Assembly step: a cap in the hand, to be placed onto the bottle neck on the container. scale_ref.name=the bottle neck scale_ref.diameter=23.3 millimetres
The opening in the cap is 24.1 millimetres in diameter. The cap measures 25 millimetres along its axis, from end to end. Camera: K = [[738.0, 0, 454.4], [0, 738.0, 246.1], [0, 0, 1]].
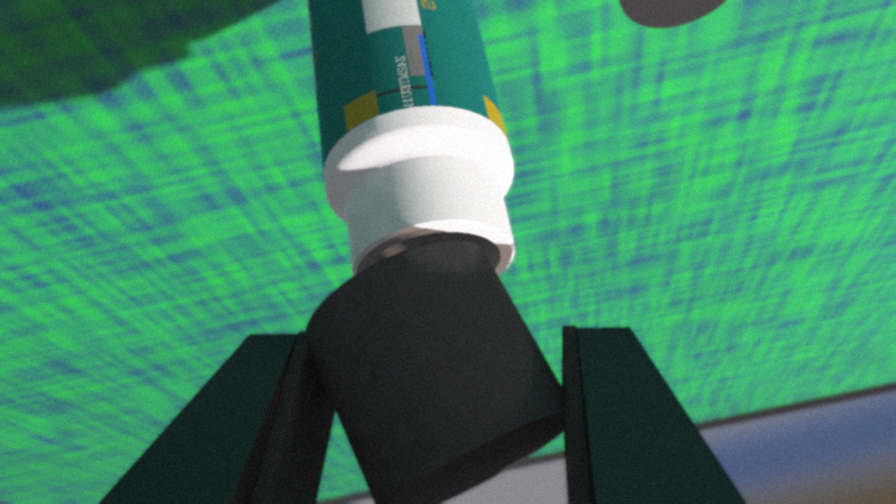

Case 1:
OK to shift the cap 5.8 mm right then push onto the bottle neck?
Not yet. Tilt the cap's rear end 16.9 deg left and 2.6 deg closer to the camera, pivoting on its leading end. Then make that move, and push it straight on.
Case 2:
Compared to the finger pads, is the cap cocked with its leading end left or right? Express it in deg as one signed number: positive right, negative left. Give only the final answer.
-27.3
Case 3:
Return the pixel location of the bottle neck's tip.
(435, 267)
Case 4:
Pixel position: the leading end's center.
(398, 298)
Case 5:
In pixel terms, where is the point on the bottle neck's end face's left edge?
(357, 279)
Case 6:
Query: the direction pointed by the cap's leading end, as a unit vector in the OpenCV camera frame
[-0.44, -0.80, 0.41]
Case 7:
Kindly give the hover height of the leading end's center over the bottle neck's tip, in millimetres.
4.1
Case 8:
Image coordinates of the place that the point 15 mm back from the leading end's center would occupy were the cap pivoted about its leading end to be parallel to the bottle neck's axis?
(412, 402)
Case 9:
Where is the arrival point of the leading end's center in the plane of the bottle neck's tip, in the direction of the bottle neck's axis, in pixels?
(394, 273)
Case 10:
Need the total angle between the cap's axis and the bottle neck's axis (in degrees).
17.1
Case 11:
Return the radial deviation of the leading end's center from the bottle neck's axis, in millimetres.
5.8
